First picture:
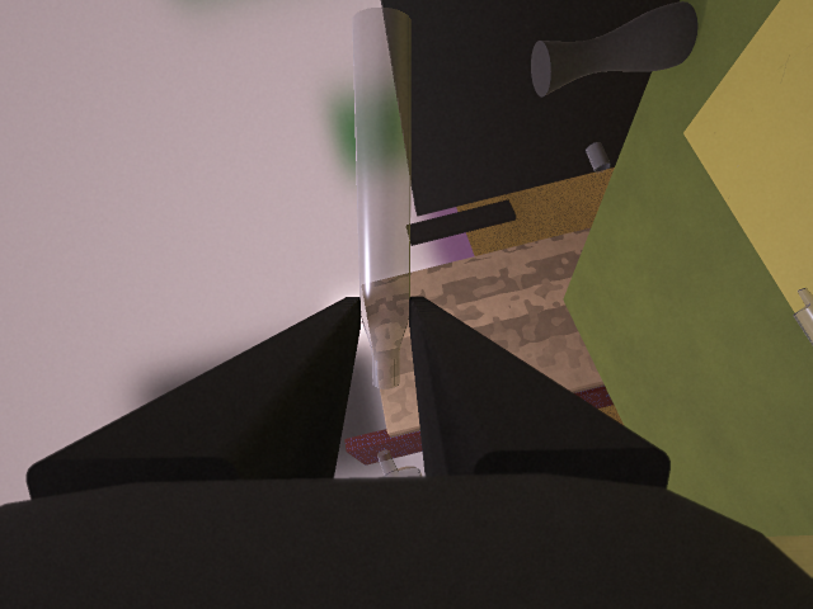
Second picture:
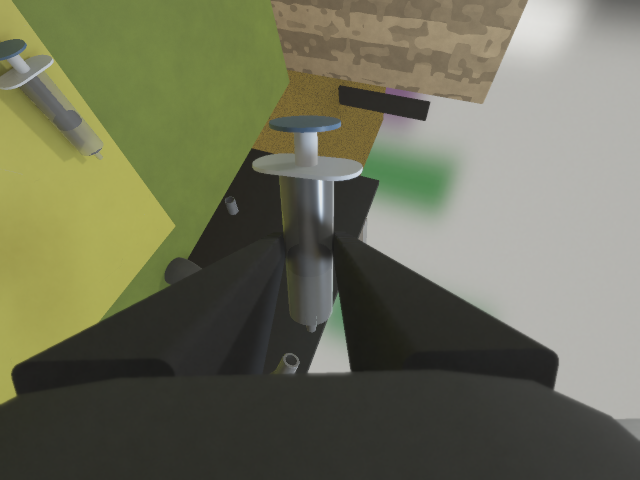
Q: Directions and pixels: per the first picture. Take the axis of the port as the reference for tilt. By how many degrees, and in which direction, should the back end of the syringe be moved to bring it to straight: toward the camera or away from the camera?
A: 10°, away from the camera
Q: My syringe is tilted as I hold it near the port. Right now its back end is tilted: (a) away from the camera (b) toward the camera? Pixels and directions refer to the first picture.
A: b
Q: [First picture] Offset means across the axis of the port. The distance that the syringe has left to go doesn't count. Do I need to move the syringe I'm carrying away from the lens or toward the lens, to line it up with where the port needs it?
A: I need to move it away from the lens.
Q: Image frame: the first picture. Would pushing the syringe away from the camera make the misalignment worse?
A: No
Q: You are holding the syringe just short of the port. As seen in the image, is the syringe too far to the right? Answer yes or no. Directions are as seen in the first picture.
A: No
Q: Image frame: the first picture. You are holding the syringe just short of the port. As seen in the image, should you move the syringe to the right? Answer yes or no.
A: Yes
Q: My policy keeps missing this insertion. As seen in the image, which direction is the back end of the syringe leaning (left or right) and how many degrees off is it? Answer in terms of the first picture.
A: Right, 21 degrees
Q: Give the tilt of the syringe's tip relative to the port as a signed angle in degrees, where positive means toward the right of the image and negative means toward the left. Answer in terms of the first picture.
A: -21°
